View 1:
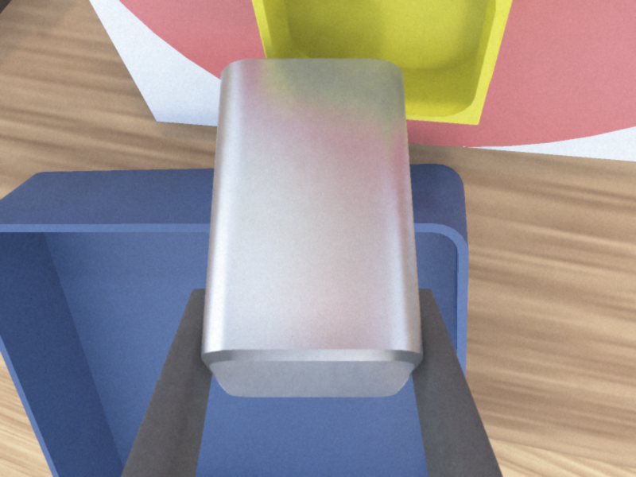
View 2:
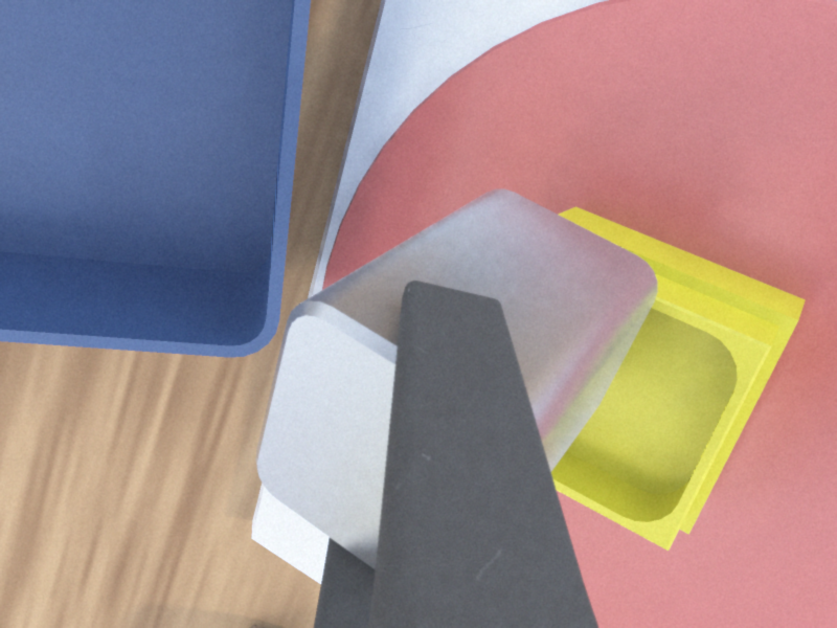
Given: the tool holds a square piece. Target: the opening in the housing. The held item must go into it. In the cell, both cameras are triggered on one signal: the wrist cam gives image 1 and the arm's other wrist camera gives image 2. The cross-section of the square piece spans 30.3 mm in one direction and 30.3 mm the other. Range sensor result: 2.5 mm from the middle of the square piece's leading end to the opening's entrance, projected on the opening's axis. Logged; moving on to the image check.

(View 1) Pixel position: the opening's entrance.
[375, 51]
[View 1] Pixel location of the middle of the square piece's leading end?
[312, 108]
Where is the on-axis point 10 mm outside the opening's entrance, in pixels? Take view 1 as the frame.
[368, 103]
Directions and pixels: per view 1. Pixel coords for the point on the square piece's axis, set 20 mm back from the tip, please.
[312, 207]
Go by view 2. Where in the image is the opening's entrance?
[600, 398]
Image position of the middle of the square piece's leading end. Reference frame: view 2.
[540, 303]
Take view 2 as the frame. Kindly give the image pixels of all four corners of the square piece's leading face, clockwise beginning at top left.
[493, 185], [660, 272], [585, 415], [440, 329]
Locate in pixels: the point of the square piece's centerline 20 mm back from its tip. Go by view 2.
[484, 356]
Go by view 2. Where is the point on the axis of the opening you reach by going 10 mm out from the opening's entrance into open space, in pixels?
[581, 420]
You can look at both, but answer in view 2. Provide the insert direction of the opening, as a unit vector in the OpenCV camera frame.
[0.47, -0.23, 0.85]
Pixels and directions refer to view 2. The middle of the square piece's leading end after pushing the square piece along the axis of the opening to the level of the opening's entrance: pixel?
[546, 299]
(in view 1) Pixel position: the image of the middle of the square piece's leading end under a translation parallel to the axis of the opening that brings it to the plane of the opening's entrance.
[314, 97]
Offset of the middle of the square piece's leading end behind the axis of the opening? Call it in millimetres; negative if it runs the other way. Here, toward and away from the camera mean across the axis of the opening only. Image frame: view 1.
+15.3
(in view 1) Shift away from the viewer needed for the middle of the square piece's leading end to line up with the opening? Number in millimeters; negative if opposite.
-15.3
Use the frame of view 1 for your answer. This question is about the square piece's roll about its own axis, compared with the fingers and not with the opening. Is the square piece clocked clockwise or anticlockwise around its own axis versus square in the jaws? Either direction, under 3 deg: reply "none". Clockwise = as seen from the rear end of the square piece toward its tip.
none
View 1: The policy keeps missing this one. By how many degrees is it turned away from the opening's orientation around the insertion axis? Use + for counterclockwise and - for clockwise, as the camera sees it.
-5.1°
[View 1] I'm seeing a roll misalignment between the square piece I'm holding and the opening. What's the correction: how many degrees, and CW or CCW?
5.1° CCW
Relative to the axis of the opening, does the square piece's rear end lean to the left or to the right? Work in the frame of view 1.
Right
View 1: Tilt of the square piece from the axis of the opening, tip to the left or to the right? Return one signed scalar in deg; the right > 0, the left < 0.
-8.7
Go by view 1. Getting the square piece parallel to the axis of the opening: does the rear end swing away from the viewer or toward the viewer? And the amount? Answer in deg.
Away, 1.6 deg
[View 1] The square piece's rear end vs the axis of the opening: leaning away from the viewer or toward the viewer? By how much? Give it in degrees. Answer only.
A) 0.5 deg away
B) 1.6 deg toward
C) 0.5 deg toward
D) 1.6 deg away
B
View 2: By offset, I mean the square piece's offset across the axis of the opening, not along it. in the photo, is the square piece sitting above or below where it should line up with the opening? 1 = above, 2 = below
1
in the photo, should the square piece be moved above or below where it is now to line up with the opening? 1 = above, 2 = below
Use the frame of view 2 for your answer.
2
